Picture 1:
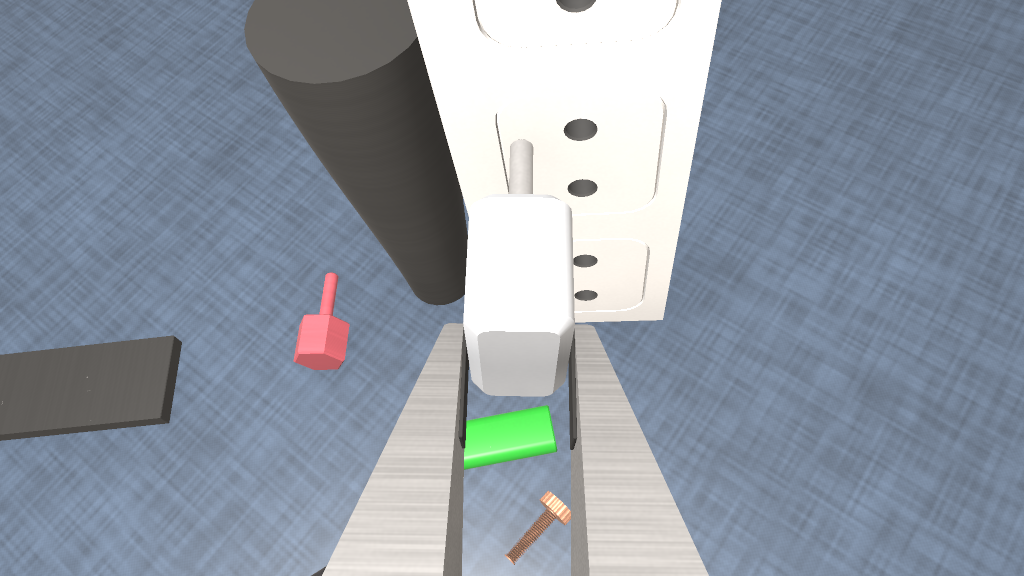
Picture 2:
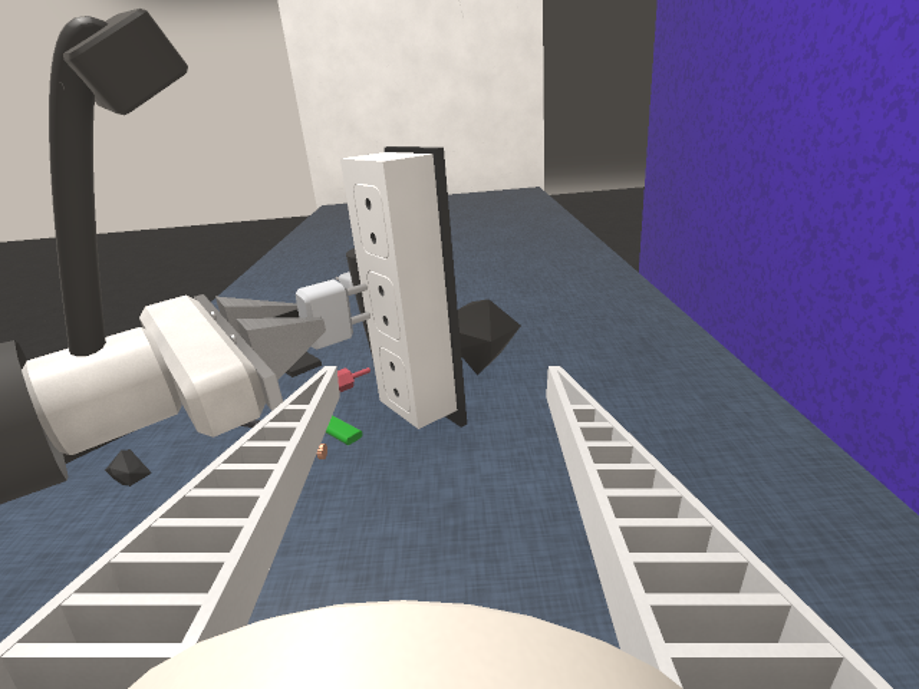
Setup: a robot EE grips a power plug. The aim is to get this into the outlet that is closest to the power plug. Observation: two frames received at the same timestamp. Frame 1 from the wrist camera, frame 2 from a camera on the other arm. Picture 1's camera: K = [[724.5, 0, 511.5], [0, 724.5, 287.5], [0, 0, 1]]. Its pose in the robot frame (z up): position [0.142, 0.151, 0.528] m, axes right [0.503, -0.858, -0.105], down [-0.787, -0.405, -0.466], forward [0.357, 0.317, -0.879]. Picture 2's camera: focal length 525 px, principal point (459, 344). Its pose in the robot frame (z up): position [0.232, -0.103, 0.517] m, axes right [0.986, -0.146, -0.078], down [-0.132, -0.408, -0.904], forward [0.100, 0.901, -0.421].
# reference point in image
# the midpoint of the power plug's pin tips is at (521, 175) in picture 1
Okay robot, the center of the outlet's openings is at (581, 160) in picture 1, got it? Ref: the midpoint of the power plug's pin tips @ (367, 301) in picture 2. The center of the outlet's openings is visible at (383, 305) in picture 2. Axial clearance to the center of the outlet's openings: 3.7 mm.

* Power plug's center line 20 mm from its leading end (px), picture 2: (338, 310)
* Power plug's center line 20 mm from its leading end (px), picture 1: (520, 261)

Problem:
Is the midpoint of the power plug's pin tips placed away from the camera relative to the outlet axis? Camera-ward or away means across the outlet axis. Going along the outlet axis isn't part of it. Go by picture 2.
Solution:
Yes
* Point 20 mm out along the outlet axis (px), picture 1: (584, 245)
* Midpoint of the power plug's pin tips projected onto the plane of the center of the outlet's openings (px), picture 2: (373, 299)

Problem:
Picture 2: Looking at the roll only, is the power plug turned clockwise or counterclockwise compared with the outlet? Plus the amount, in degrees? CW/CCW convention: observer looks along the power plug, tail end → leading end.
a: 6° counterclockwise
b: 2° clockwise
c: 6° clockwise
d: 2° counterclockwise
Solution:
c

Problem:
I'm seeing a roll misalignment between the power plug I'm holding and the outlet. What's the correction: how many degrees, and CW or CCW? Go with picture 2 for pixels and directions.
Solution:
6° CCW
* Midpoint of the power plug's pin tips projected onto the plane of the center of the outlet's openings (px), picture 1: (521, 160)

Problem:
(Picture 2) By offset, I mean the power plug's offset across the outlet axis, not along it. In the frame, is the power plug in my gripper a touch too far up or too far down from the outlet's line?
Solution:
up
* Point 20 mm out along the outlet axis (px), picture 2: (353, 315)
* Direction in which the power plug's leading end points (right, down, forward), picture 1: [0.02, -0.88, 0.47]
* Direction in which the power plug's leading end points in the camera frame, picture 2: [0.79, -0.31, 0.53]
